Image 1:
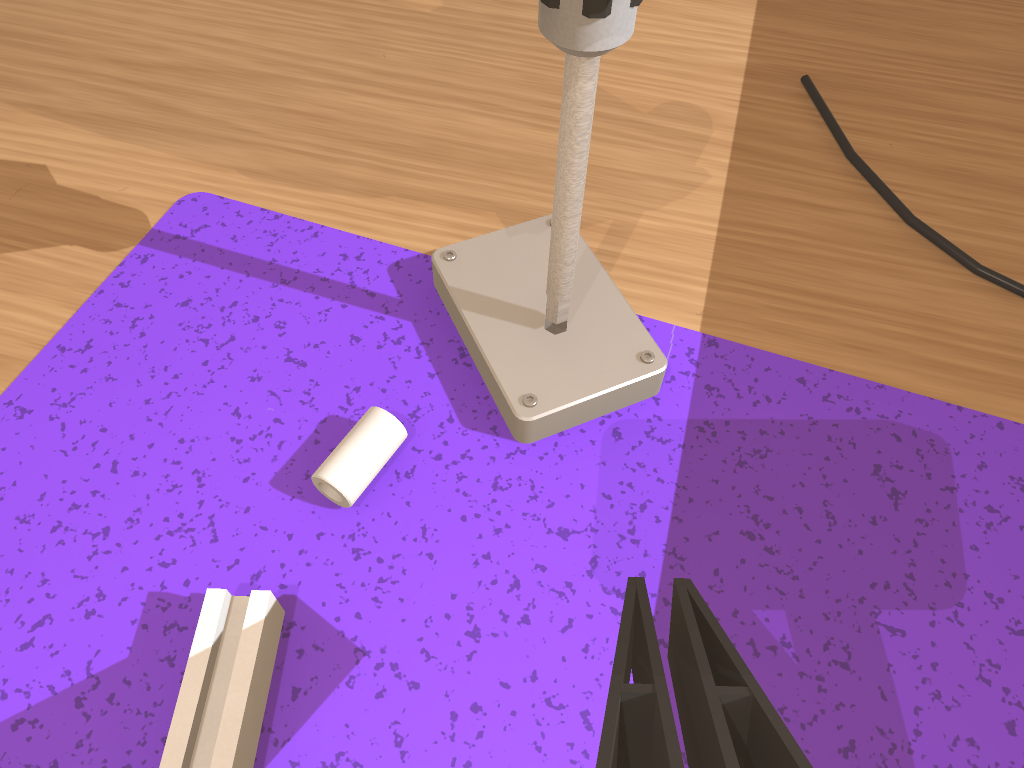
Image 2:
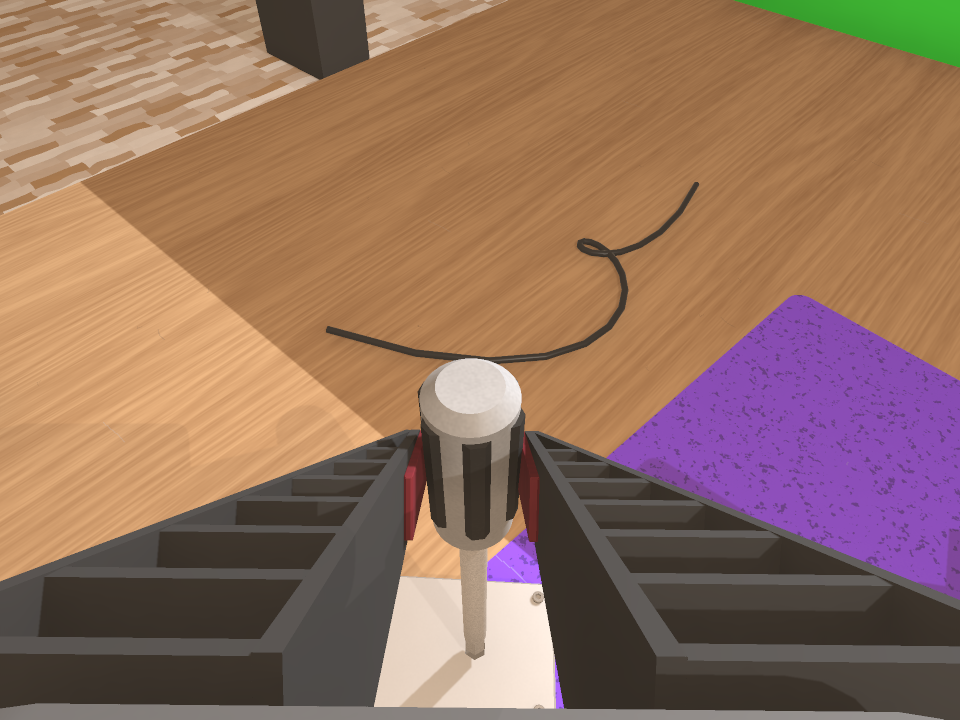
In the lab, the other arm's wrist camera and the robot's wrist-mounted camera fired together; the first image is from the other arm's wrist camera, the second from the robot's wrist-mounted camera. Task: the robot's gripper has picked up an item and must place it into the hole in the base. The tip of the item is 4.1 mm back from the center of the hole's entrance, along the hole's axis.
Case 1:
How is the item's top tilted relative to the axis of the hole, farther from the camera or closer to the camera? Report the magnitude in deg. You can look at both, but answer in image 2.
0.7 degrees farther

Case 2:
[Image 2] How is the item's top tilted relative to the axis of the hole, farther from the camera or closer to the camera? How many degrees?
0.7 degrees farther

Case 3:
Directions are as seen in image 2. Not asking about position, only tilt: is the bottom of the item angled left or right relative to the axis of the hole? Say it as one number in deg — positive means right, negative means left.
0.9
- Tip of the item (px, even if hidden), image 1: (556, 315)
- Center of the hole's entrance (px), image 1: (555, 325)
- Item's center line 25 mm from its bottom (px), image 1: (562, 253)
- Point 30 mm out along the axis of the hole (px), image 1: (563, 252)
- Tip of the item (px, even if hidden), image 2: (475, 644)
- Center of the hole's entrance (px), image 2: (475, 648)
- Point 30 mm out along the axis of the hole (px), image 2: (476, 615)
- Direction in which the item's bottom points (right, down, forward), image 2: [0.01, 0.67, 0.74]
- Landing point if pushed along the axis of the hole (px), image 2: (475, 648)
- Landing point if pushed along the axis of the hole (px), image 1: (555, 325)

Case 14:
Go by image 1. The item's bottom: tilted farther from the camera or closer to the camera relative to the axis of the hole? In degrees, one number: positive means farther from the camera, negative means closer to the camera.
-1.2
